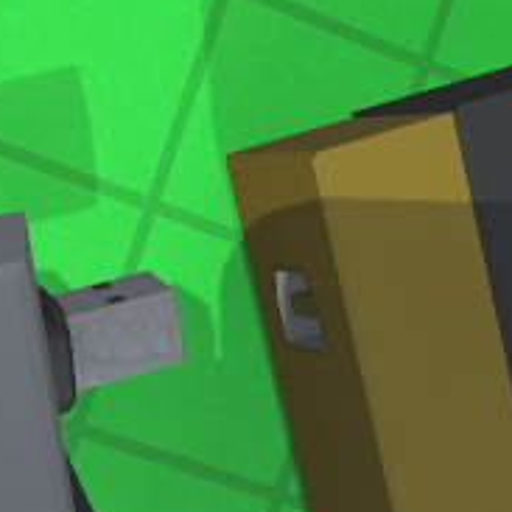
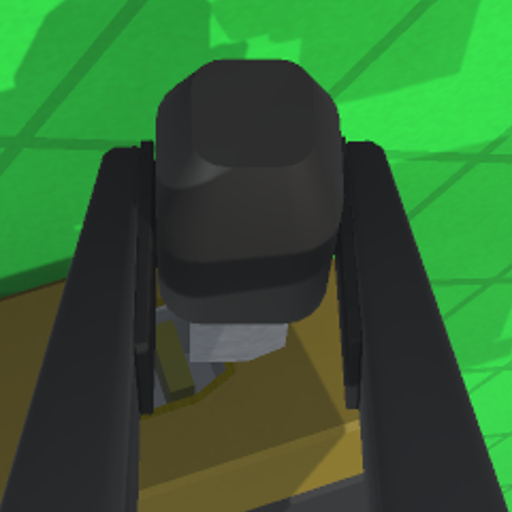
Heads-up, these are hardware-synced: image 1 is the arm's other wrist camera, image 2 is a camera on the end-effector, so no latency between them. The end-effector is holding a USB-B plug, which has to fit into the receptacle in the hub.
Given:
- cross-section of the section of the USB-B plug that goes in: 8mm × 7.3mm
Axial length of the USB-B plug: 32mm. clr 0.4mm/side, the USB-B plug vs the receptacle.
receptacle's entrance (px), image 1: (297, 309)
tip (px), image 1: (165, 312)
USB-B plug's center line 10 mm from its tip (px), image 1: (71, 337)
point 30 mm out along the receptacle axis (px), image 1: (30, 394)
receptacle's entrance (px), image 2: (171, 352)
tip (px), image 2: (236, 314)
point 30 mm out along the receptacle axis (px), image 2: (153, 204)
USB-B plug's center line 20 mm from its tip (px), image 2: (245, 200)
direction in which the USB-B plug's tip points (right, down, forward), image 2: [-0.05, 0.41, 0.91]
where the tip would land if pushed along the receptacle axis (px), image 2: (238, 381)
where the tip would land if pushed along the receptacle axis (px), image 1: (307, 268)
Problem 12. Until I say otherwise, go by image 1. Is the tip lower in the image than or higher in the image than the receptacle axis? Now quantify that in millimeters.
4 mm higher
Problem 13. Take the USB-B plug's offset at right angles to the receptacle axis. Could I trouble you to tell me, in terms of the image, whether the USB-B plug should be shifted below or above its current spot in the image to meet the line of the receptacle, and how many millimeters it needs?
Below, 4 mm
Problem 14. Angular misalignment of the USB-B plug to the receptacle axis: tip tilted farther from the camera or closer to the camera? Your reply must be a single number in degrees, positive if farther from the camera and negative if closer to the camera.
0
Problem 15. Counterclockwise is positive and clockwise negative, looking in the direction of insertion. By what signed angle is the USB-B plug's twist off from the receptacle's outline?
-17°
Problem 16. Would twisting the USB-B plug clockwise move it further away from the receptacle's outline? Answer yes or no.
Yes
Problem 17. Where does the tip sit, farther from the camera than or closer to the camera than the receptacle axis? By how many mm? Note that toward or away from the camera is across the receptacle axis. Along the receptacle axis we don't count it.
5 mm closer
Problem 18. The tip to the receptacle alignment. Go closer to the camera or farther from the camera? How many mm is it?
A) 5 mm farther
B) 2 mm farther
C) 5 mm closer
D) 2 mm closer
A
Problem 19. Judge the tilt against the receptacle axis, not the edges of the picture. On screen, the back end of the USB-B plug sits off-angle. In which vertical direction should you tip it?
Down
